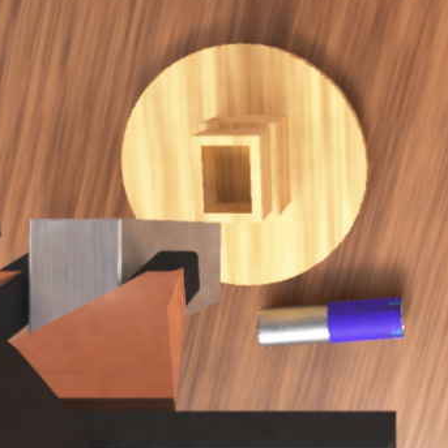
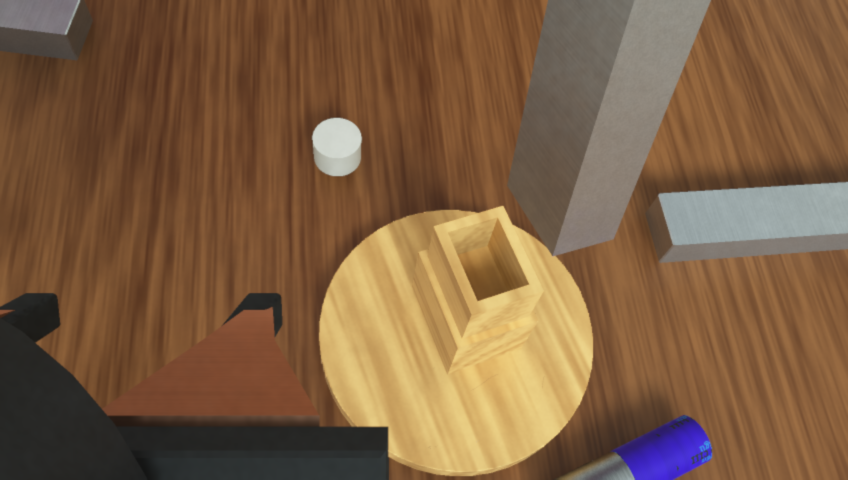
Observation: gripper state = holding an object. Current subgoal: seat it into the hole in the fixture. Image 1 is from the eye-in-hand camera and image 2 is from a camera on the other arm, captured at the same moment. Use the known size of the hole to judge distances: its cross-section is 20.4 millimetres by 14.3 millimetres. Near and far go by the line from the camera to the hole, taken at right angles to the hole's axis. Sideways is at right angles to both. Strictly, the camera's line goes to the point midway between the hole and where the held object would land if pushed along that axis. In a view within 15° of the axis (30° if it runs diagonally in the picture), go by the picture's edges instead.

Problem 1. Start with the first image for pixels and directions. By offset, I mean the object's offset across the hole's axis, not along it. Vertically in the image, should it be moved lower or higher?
Higher

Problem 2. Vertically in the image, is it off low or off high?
Low

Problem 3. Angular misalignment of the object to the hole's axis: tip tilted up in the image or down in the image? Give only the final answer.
Down

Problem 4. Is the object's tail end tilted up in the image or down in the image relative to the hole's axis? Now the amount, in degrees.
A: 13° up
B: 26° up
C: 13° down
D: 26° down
A

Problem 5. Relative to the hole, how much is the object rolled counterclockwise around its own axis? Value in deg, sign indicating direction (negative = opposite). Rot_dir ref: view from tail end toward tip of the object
0

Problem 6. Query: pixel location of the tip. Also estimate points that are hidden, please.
(194, 261)

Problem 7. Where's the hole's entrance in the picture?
(226, 179)

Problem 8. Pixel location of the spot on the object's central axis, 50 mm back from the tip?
(142, 271)

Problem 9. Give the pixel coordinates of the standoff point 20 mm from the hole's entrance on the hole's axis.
(210, 191)

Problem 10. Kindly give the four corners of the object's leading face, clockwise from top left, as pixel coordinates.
(168, 224), (219, 224), (219, 298), (168, 299)

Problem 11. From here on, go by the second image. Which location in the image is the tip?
(558, 213)

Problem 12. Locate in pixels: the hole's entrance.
(487, 258)

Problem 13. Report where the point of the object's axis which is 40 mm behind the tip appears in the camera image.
(612, 39)

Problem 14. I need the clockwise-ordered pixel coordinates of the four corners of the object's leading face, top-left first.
(509, 187), (563, 174), (610, 239), (552, 255)

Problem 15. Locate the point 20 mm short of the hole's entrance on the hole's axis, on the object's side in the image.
(501, 220)

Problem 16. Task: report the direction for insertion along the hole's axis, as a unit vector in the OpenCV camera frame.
[-0.09, 0.45, 0.89]

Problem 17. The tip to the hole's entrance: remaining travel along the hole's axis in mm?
45.1 mm

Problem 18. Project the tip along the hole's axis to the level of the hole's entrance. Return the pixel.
(514, 300)

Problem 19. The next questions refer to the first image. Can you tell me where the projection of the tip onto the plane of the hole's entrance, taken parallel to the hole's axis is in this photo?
(233, 222)

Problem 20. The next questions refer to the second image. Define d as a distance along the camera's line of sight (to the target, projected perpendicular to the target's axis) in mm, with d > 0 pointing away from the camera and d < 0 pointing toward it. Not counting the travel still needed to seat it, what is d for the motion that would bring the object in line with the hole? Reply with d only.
8.1

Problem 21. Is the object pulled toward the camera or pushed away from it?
pulled

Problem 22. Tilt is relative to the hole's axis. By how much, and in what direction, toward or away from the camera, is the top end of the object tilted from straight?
12° away from the camera
